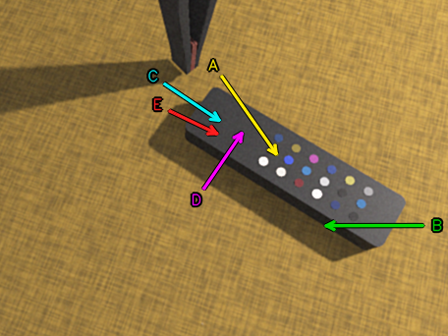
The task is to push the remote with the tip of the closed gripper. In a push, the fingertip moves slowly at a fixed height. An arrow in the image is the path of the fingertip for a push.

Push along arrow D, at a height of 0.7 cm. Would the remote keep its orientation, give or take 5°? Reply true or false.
false
